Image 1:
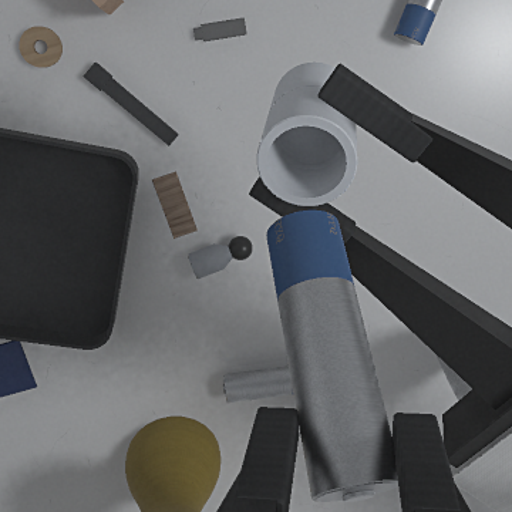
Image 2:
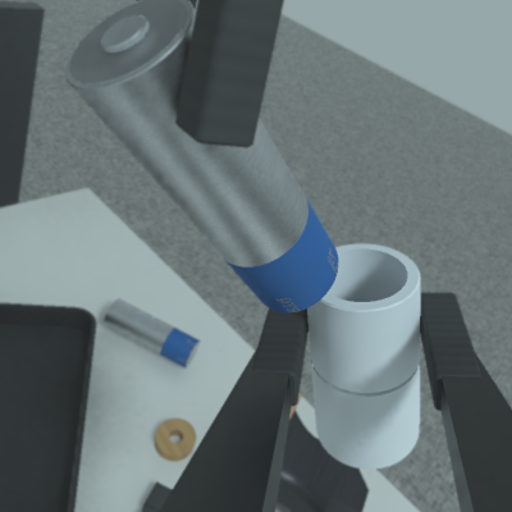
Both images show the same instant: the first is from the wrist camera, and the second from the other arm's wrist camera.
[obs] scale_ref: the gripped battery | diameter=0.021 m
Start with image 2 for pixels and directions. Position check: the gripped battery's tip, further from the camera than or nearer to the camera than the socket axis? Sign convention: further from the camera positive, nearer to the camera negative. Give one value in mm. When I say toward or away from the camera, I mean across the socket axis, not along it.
-8
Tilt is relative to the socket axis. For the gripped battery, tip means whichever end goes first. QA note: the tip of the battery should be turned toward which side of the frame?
Left
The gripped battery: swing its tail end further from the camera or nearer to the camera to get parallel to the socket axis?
further
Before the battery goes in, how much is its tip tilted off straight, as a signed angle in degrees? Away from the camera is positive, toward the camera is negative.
+26°
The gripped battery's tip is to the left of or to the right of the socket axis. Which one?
left
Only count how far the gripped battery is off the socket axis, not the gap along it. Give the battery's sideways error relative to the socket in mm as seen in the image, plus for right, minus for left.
-16 mm
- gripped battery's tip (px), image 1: (302, 229)
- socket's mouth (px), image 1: (306, 163)
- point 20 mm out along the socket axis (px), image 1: (302, 197)
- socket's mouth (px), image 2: (361, 273)
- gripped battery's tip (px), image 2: (295, 269)
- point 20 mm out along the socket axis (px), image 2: (359, 201)
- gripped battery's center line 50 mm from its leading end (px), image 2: (193, 127)
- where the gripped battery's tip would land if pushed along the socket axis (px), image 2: (298, 296)
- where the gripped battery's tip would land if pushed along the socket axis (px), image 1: (303, 216)
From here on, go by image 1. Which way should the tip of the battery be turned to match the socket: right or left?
Right
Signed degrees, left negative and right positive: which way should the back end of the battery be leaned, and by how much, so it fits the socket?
-16°
